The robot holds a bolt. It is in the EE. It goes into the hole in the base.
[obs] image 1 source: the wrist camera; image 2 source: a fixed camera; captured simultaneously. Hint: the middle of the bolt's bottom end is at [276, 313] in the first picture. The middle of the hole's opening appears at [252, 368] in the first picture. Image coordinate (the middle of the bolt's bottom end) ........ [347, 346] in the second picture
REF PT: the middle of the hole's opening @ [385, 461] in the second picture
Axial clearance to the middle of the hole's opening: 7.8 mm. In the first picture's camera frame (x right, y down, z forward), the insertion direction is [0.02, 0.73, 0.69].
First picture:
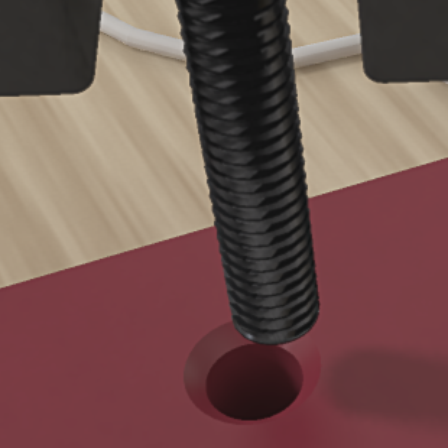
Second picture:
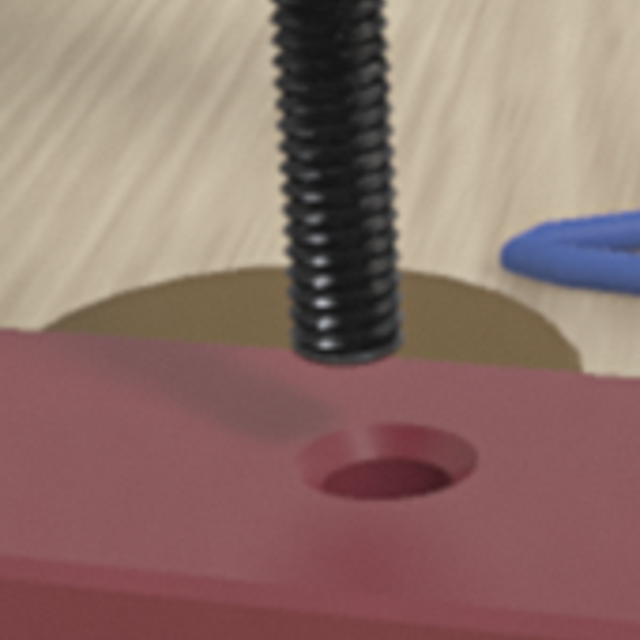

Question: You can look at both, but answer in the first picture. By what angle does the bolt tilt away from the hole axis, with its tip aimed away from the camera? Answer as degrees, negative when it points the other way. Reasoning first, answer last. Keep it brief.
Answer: Tip at [276, 313]
30 mm back along its center line: [237, 43]
If it were straight, that would be at [237, 43]
The difference has a component of 0.0 px toward the camera
At about 8.4 px/mm, that's 0.0 / 8.4 = 0.0 mm
Its upper end leans asin(0.0 / 30) = 0° that way
Answer: 0

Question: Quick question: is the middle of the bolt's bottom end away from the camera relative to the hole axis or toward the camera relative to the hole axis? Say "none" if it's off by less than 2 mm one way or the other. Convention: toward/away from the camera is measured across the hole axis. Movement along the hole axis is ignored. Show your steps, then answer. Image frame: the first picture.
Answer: The first picture: tip at [276, 313], hole at [252, 368]
The second picture: tip at [347, 346], hole at [385, 461]
Let g be the gap along the axis, d the offset away from the first picture's camera, and s the offset to the right in the first picture
s ≈ 2.8 mm
In the first picture it looks 4.4 mm out along the axis: 0.64 g + 0.77 d - 0.01 s = 4.4
In the second picture it looks 7.9 mm out along the axis: 0.91 g - 0.36 d + 0.2 s = 7.9
Solving: g = 7.8 mm, d = -0.7 mm
Answer: none

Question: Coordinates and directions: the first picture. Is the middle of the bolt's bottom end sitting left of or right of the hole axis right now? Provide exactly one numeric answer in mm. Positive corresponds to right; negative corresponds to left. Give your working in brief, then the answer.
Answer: Tip at [276, 313], hole at [252, 368]
Gap along the axis ≈ 7.8 mm
Pushed straight in, it lands at [284, 369]
Its miss has a component of 31.2 px right
Scale that way ≈ 11.02 px/mm
Offset = 31.2 / 11.02 = 2.8 mm
Answer: 2.8
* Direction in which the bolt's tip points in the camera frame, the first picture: [0.02, 0.73, 0.69]
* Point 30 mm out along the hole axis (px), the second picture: [362, 40]
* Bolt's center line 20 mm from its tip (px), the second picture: [331, 65]
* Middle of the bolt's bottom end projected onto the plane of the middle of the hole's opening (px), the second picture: [353, 450]
